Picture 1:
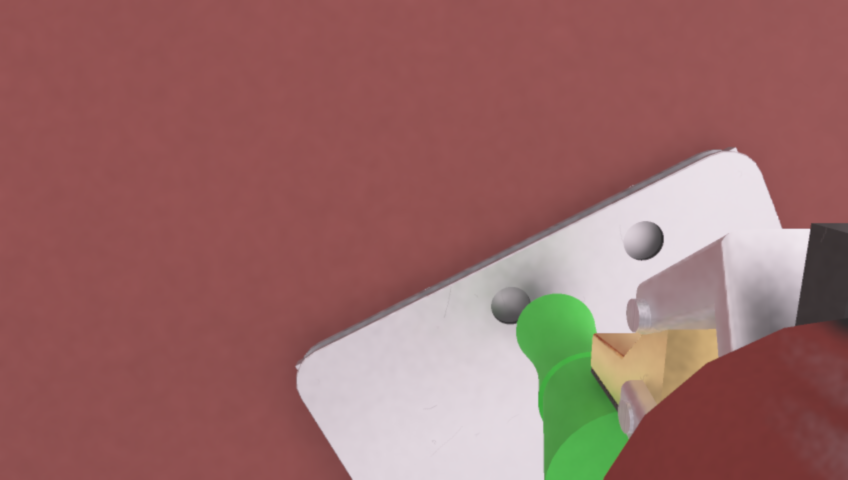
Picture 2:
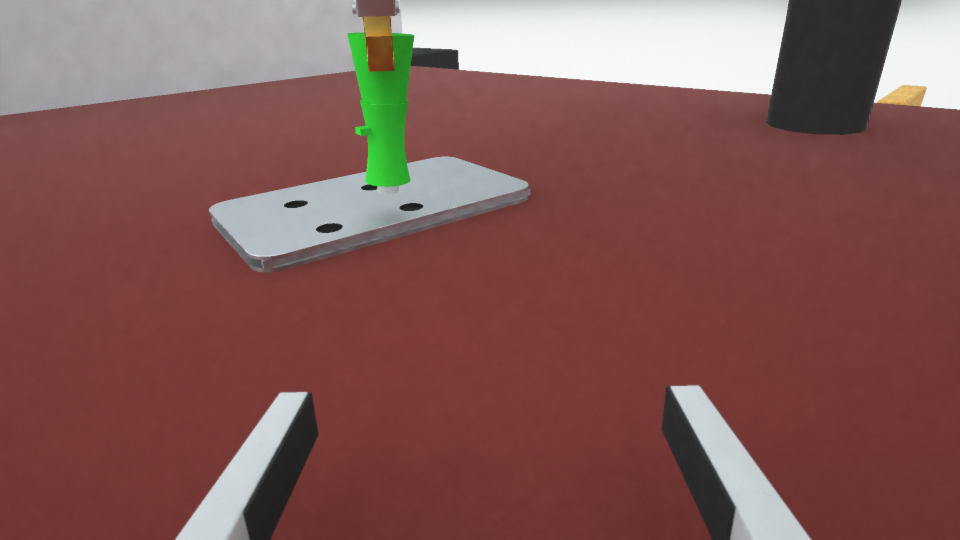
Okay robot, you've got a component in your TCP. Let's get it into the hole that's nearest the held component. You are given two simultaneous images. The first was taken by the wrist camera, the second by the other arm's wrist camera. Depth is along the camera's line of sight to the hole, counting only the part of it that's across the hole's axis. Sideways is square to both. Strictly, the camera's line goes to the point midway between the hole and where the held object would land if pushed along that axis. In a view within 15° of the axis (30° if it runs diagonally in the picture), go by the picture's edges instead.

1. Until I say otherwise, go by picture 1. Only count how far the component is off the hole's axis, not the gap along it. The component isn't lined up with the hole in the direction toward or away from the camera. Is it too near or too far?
Too far
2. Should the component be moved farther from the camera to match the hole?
No
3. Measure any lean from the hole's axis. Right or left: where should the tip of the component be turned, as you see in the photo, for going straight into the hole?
left
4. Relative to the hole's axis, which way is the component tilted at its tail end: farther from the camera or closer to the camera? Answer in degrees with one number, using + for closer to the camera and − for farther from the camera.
2
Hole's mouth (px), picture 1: [510, 305]
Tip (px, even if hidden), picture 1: [551, 323]
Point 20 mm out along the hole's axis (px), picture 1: [522, 330]
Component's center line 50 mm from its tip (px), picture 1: [595, 410]
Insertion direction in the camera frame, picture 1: [-0.01, -0.22, 0.98]
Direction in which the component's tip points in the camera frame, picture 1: [0.04, -0.22, 0.97]
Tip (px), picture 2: [388, 191]
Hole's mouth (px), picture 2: [411, 207]
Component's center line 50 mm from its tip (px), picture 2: [383, 92]
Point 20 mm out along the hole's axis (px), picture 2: [408, 170]
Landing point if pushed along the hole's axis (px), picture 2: [390, 207]
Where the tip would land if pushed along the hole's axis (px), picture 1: [545, 313]
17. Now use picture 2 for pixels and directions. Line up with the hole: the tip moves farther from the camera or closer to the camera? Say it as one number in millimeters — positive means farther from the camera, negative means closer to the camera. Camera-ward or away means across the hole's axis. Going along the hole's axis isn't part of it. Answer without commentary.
-2
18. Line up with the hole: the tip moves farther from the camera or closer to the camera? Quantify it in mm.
Closer, 2 mm
